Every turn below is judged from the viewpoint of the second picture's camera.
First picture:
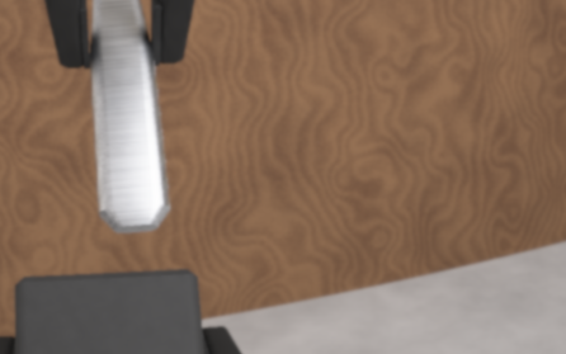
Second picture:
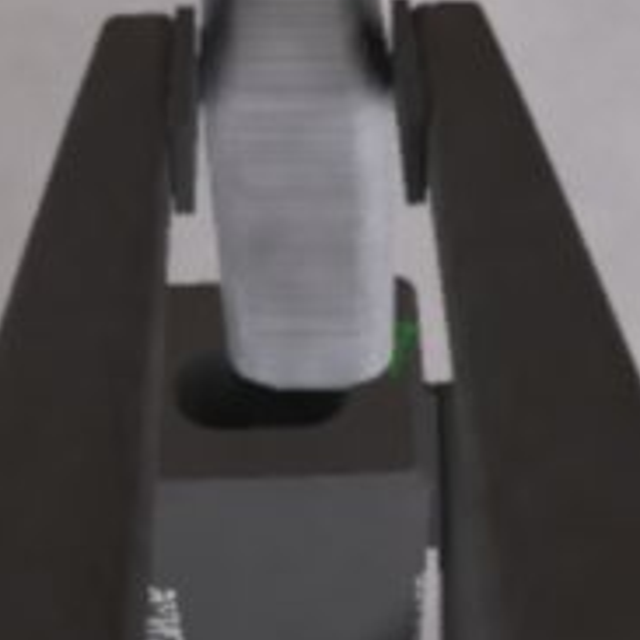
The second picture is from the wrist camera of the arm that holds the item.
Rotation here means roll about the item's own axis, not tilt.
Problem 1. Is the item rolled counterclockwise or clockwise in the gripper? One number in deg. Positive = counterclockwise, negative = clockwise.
-3.4
